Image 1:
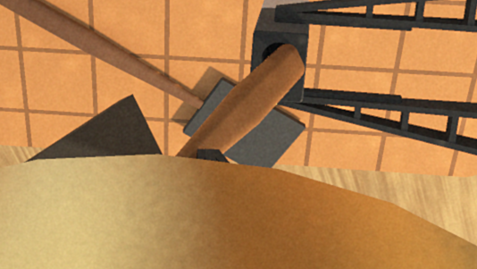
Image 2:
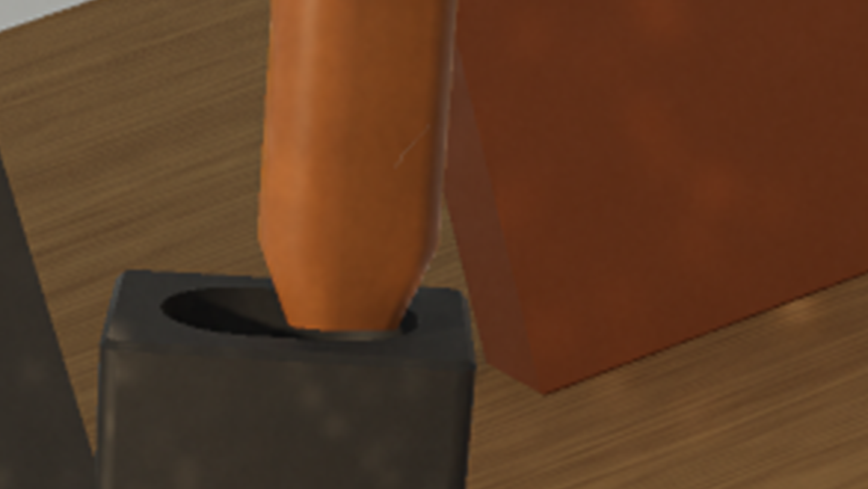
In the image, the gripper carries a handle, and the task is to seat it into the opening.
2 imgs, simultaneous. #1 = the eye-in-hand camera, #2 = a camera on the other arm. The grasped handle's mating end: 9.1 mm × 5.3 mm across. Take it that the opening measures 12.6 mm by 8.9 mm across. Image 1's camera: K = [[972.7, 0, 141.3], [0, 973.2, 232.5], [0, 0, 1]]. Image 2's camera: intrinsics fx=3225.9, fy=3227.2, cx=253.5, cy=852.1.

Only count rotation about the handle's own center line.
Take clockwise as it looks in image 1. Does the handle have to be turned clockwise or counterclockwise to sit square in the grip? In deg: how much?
Clockwise, 30.1°

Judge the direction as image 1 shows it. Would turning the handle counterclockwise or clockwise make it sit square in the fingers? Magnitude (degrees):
Clockwise, 30.1°
